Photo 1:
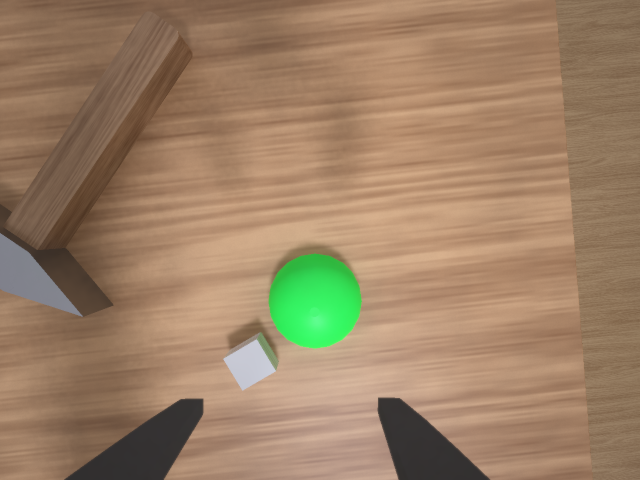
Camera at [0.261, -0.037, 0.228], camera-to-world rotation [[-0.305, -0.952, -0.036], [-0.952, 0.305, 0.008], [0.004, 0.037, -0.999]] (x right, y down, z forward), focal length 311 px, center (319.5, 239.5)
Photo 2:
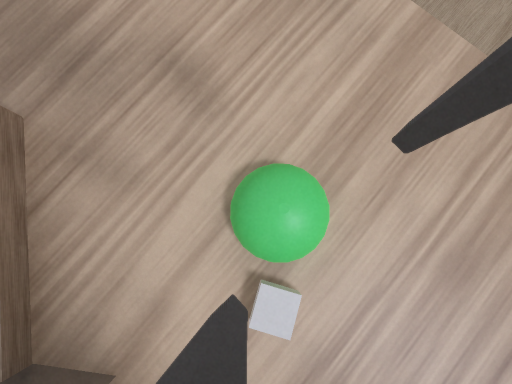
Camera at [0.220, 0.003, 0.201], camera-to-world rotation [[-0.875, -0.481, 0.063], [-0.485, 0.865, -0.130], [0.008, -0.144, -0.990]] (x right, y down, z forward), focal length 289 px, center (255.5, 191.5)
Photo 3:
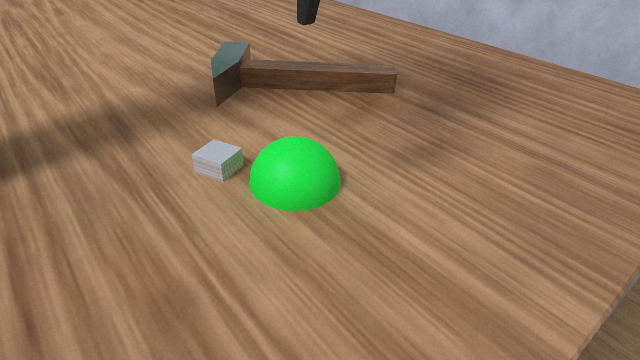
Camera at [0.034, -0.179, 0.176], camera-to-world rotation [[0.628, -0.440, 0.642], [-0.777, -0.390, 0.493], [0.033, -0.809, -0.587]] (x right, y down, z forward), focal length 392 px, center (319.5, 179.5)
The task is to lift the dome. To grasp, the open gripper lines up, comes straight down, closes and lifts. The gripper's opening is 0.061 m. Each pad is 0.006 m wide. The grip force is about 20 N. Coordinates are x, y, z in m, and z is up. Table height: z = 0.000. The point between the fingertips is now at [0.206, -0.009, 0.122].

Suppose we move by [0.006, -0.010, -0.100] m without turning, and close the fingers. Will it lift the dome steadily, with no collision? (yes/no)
no
